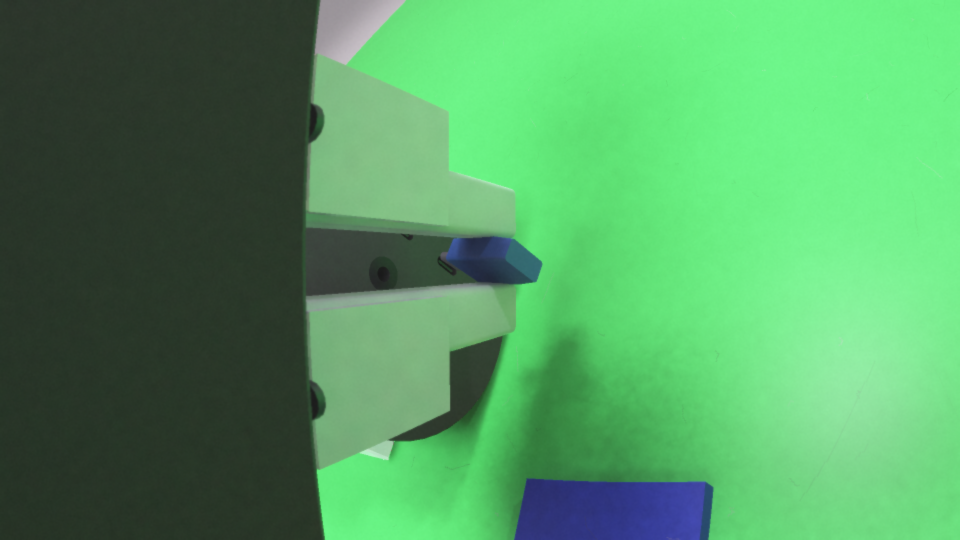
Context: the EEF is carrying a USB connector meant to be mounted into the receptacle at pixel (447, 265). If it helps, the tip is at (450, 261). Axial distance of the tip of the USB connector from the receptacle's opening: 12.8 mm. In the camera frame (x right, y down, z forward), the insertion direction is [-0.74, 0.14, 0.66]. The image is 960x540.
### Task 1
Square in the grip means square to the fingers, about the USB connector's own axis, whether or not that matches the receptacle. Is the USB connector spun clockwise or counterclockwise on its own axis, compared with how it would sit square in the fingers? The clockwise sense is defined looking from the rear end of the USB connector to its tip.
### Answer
Clockwise

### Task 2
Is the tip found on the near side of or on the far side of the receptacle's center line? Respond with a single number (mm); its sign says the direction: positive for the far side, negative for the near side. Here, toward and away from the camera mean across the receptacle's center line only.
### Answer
-11.2

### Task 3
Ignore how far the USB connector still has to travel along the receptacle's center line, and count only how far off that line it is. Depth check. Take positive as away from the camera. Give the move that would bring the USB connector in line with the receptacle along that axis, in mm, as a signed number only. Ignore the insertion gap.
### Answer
+11.2

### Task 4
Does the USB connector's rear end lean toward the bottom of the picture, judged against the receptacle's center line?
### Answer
Yes

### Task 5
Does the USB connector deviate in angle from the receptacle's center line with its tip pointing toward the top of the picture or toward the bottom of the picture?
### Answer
Up

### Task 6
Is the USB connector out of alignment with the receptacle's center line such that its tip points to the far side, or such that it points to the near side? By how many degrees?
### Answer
6.7° to the far side

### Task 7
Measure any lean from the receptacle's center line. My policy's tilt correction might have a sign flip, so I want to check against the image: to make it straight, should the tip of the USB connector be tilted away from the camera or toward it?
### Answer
The tip should be tilted toward the camera.

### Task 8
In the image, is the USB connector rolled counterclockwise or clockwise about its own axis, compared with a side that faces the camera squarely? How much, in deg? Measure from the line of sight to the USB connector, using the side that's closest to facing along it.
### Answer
28.0° clockwise

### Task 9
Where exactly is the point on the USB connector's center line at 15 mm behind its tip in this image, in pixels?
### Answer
(487, 261)

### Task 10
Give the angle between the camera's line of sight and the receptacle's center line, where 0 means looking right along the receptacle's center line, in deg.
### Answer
45.2

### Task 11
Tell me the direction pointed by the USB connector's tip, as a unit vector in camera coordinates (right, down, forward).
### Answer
[-0.68, -0.01, 0.73]
